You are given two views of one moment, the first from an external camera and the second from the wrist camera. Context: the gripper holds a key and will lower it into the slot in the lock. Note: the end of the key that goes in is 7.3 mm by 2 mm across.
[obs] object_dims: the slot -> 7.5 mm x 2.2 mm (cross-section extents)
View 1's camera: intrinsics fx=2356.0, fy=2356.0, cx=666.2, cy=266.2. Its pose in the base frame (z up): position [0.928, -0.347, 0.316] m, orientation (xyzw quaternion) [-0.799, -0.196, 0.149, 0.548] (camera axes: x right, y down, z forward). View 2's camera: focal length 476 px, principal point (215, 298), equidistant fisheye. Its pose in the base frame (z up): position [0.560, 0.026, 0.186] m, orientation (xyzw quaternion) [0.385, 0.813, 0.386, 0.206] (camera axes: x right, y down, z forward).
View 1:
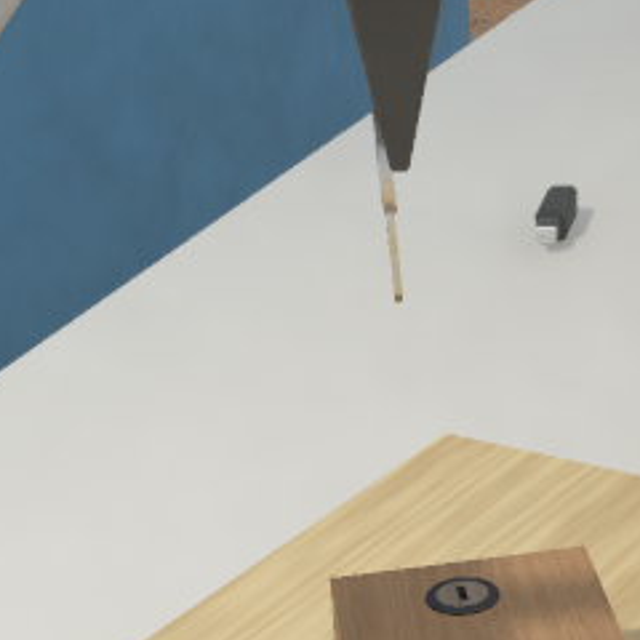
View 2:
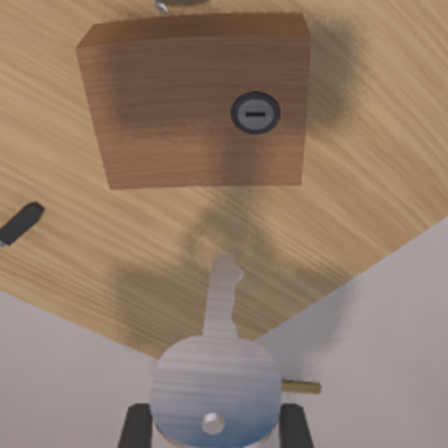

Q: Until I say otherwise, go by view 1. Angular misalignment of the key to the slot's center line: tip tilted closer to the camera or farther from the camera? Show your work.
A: If it were straight, the key would be seen about 69° from end-on
It's seen about 66° from end-on
Its back end leans 69 - 66 = 3° closer to the camera, so its tip points farther from the camera
=> farther

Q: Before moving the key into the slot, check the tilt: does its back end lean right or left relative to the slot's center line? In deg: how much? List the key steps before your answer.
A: Tip at (398, 300)
30 mm back along its center line: (386, 182)
If it were straight, that would be at (390, 179)
The difference has a component of 4.3 px left
At about 4.36 px/mm, that's 4.3 / 4.36 = 1.0 mm
Its back end leans asin(1.0 / 30) = 2° that way, so its tip points right
=> 2° left

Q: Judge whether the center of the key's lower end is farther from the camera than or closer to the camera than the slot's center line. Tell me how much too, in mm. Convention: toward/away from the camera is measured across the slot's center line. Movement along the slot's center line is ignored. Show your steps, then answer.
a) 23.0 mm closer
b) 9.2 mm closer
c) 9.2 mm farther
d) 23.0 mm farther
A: View 1: tip at (398, 300), slot at (462, 593)
View 2: tip at (229, 256), slot at (255, 114)
Let g be the gap along the axis, d the offset away from view 1's camera, and s the offset to the right in view 1
s ≈ -10.7 mm
In view 1 it looks 69.5 mm out along the axis: 0.88 g + 0.48 d = 69.5
In view 2 it looks -7.5 mm across the axis (right is positive): 0.99 d - 0.15 s = -7.5
Solving: g = 84.0 mm, d = -9.2 mm
=> b

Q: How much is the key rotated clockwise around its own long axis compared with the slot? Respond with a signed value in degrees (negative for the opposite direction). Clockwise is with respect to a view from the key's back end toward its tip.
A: 3
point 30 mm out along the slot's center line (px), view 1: (455, 486)
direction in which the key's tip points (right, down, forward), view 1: [0.05, 0.91, 0.40]
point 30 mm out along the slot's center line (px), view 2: (258, 159)
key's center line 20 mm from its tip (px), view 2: (222, 326)
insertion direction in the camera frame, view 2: [0.04, -0.79, 0.62]
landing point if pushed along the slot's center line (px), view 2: (233, 87)
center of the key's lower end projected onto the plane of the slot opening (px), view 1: (420, 614)
